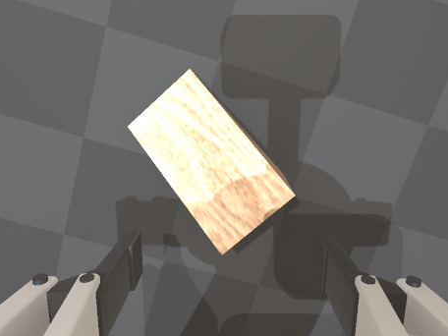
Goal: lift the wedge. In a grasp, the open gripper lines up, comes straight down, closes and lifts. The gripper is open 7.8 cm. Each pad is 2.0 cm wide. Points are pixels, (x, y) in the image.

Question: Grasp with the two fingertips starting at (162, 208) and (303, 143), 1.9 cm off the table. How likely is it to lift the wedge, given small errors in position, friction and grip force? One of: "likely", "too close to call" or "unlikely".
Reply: too close to call
